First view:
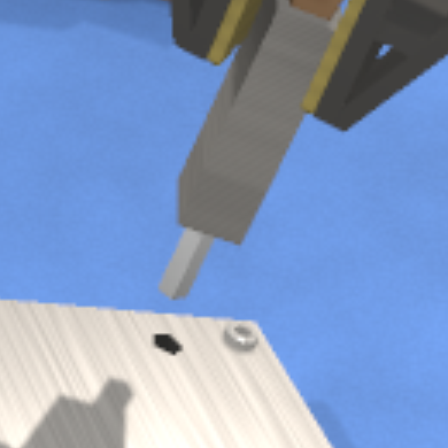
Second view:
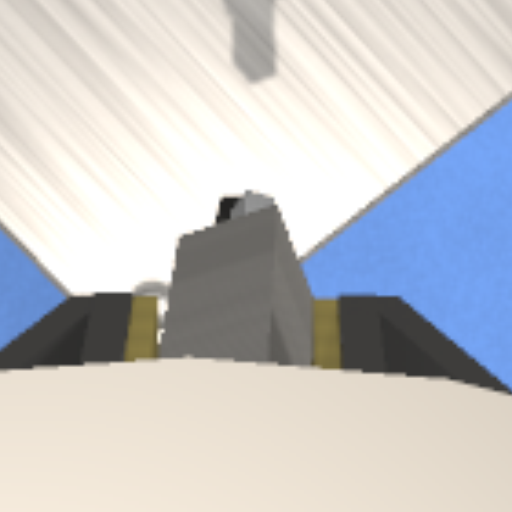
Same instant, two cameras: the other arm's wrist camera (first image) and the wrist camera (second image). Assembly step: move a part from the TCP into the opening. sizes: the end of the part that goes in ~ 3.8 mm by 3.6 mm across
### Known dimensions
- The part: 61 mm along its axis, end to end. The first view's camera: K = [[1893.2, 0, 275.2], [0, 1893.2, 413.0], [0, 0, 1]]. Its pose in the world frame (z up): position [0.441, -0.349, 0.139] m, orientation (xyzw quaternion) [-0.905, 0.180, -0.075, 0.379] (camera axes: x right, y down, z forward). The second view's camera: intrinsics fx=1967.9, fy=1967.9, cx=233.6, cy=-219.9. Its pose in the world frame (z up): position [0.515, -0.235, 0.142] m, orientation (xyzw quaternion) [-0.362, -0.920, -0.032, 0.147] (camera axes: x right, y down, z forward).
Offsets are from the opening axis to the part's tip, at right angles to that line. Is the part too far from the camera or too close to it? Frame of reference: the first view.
Too close to the camera, by 5.4 mm.

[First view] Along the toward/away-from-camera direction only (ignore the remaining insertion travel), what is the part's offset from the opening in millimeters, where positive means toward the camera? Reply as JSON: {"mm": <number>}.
{"mm": 5.4}

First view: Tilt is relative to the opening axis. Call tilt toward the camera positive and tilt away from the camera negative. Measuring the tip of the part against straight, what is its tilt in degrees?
-2.0°

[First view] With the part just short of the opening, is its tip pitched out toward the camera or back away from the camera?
Back away from the camera

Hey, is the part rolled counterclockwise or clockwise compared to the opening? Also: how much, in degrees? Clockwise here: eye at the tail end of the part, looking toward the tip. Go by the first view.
Clockwise, 20.5°

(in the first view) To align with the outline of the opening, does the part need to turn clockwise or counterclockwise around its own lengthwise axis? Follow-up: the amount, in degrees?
Counterclockwise, 20.5°

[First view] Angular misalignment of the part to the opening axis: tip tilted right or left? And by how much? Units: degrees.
Left, 1.3°

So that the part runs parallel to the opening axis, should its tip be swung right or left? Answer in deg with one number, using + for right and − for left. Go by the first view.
1.3

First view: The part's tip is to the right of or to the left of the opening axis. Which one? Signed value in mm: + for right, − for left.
-2.2

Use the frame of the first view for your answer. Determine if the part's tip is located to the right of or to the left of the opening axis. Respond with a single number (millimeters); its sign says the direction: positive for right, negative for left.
-2.2
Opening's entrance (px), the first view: (166, 343)
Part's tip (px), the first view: (171, 290)
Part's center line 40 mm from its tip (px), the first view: (302, 15)
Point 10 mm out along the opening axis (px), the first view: (194, 281)
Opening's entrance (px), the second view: (238, 215)
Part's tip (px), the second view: (255, 209)
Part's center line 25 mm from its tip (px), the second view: (242, 359)
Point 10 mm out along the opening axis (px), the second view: (236, 269)
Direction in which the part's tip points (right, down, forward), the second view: [0.05, -0.20, 0.98]
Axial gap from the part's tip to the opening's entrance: 10.5 mm
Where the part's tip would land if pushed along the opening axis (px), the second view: (256, 156)
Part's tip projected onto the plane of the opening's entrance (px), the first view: (142, 356)
